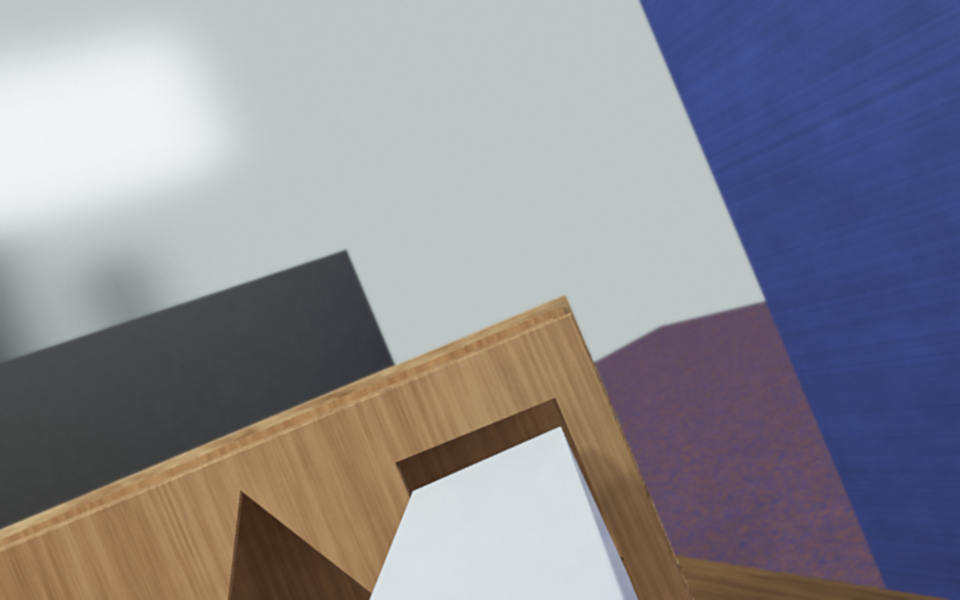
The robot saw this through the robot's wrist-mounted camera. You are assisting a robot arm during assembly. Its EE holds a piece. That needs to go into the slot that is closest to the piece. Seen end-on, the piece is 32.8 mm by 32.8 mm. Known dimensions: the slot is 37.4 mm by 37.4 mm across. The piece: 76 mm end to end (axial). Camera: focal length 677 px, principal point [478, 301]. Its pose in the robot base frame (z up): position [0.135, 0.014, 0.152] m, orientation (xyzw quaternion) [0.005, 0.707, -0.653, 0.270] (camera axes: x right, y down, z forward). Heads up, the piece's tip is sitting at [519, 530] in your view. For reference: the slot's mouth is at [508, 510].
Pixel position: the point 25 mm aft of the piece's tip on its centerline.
[523, 588]

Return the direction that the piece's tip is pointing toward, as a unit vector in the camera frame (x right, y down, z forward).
[0.04, -0.05, 1.00]

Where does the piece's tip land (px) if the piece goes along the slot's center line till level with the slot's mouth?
[519, 519]

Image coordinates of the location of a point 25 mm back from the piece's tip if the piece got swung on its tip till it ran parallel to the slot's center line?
[518, 585]

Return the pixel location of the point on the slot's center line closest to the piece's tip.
[507, 521]

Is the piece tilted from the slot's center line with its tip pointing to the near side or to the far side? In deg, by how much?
Near side, 1°

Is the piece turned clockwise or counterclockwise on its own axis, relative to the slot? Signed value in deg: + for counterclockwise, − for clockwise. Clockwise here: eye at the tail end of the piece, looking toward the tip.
2

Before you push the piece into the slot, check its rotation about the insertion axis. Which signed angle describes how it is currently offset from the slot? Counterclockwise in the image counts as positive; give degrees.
+2°

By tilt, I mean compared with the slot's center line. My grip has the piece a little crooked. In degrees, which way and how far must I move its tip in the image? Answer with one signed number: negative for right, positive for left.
-2°

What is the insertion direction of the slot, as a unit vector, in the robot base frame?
[0.30, -0.95, 0.00]

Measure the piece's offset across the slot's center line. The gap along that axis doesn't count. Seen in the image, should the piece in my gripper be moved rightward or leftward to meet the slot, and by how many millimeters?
Leftward, 2.6 mm

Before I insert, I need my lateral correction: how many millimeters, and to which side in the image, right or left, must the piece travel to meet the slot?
2.6 mm, left

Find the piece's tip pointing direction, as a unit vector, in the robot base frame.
[0.33, -0.94, 0.03]

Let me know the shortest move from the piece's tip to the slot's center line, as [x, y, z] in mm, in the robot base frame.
[1.5, 0.5, 2.7]

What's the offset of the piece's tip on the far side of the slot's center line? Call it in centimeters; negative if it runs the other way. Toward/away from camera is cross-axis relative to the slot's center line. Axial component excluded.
0.17

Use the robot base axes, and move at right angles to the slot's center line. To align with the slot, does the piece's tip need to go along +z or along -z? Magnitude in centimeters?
+z, 0.27 cm

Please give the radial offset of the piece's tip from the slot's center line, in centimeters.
0.31 cm
